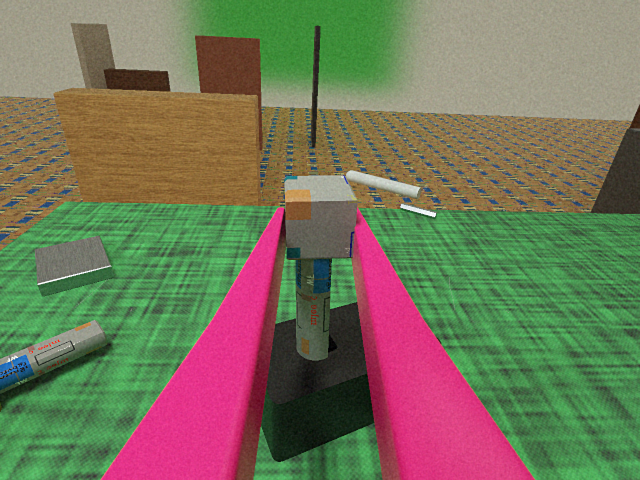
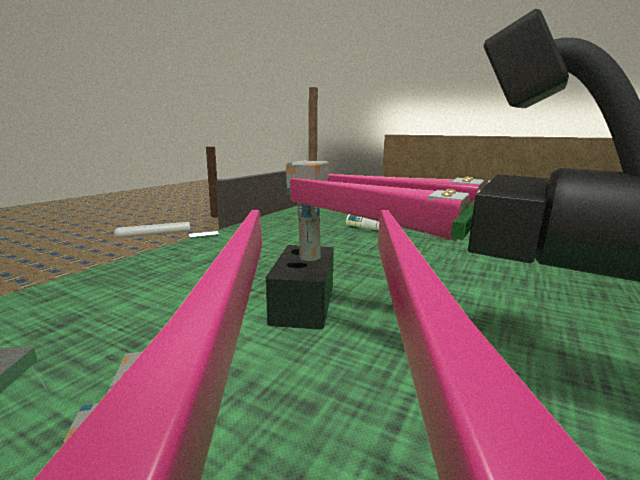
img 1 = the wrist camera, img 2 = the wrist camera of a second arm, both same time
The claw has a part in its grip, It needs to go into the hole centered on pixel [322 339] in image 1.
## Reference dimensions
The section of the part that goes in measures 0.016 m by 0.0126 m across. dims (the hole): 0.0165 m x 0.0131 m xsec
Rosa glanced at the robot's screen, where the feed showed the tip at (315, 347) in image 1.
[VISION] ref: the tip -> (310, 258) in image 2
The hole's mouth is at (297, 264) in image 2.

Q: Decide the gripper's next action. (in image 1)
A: Turn the part 19.5° counterclockwise, as seen from its top. Shift the part 3 mm right and 15 mm farther from the camera. Then slide it straight in.

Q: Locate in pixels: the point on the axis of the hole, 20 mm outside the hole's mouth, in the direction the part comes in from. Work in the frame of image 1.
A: (324, 305)

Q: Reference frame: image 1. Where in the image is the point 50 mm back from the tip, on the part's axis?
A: (317, 244)

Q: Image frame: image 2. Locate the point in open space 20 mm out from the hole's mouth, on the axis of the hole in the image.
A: (297, 240)

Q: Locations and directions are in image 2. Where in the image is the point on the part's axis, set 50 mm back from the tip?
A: (308, 193)

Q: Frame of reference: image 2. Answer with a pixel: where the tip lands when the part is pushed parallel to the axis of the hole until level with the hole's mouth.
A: (310, 269)

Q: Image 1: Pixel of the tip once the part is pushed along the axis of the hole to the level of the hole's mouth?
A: (314, 363)

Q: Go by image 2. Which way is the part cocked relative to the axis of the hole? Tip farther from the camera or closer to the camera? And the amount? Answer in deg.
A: farther, 0.8°
